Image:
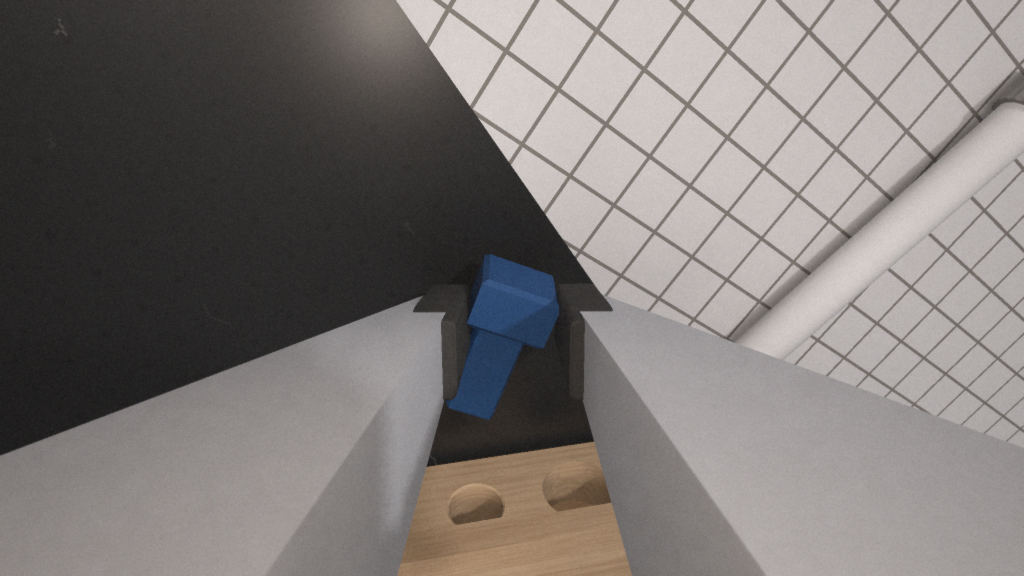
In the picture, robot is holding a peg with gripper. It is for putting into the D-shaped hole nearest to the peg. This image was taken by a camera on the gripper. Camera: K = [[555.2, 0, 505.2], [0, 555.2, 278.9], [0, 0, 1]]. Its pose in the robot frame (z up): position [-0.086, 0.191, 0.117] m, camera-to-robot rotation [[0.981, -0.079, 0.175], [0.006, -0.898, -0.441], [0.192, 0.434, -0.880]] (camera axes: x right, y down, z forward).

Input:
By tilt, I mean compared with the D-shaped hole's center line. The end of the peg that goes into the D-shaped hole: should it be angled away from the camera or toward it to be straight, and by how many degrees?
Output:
Away from the camera, 2°
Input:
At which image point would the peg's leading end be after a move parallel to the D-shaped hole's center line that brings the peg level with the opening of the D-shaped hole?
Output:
(473, 495)
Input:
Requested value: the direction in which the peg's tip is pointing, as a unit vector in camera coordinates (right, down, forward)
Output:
[-0.35, 0.87, 0.35]
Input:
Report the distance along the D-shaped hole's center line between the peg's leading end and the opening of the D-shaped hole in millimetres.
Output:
28 mm
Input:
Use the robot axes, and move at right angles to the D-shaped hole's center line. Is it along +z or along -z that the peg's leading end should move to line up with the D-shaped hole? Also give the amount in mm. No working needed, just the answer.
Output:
+z, 3 mm
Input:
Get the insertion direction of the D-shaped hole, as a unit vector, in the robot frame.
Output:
[0.02, -1.00, 0.00]
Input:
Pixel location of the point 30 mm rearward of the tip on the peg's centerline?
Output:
(514, 296)
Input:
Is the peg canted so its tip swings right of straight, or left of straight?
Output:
Left
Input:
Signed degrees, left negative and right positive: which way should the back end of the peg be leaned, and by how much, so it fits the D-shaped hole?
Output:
-21°
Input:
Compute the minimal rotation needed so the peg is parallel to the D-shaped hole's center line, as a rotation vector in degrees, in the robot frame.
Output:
[0, 0, 21]
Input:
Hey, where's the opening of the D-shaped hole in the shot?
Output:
(475, 505)
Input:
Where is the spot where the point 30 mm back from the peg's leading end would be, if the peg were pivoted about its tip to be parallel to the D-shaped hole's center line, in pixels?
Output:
(462, 292)
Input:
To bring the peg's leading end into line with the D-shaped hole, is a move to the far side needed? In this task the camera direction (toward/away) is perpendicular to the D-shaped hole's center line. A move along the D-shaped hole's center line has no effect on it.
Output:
No
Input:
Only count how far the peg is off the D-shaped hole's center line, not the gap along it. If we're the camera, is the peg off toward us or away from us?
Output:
away from us
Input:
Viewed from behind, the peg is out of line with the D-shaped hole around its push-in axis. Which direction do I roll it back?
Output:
Counterclockwise
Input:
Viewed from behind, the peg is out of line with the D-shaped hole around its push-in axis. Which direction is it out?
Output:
Clockwise
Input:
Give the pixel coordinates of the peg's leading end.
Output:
(468, 407)
